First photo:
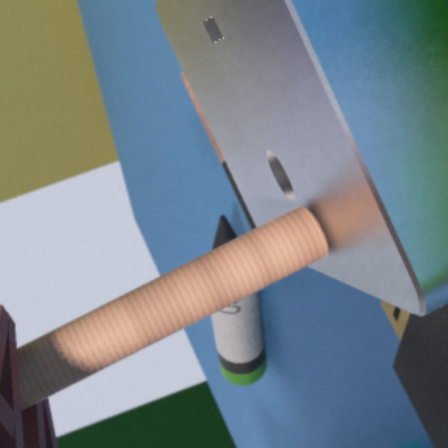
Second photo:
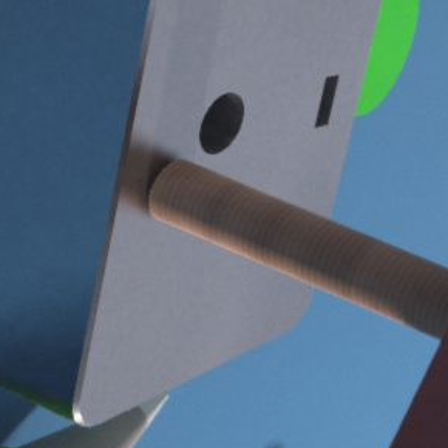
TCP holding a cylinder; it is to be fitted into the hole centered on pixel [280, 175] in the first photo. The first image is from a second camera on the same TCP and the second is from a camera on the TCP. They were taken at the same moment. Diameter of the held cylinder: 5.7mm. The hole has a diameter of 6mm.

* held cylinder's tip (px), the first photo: [316, 229]
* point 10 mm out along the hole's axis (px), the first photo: [195, 218]
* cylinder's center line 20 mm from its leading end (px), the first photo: [138, 319]
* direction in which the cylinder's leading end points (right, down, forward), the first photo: [0.89, -0.44, 0.08]
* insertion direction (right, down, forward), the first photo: [0.89, -0.44, 0.08]
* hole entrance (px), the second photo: [222, 123]
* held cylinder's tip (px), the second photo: [169, 188]
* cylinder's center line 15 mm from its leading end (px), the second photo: [312, 248]
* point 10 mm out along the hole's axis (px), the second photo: [313, 160]
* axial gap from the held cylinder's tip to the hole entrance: 0.0001 m
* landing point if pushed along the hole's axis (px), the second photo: [168, 187]
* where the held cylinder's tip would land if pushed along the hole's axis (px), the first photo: [317, 228]
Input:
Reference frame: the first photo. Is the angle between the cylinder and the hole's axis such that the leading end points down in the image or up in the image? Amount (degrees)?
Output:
0 degrees
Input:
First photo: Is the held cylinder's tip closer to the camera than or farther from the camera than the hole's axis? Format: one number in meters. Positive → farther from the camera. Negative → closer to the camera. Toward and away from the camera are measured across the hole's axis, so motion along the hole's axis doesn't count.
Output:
-0.0041
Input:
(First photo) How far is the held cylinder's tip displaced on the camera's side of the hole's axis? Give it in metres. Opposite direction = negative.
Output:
+0.0041
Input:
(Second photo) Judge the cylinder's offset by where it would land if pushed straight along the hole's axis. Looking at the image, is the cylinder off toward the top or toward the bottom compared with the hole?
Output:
It's off toward the bottom of the image.
